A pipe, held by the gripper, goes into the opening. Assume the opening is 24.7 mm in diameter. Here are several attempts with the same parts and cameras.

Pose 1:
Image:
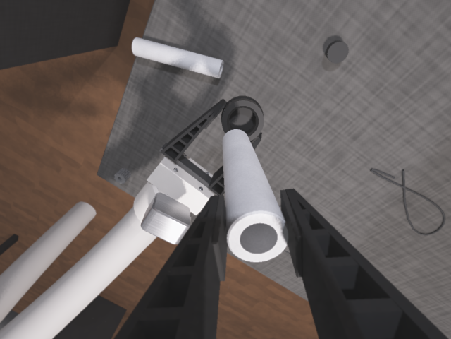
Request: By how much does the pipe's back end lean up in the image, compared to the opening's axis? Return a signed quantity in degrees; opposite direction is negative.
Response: 0.6
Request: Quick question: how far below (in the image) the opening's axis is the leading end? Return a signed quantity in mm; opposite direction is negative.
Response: 12.9
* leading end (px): (235, 142)
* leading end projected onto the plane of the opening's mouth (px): (235, 136)

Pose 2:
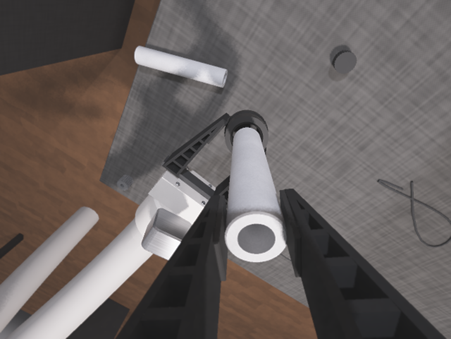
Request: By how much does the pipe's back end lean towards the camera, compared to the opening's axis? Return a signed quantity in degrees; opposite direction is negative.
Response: 0.0
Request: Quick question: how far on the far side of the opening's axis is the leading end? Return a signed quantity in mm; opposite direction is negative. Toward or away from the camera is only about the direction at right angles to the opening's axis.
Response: 0.0
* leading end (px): (246, 141)
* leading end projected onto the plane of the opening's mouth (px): (246, 138)
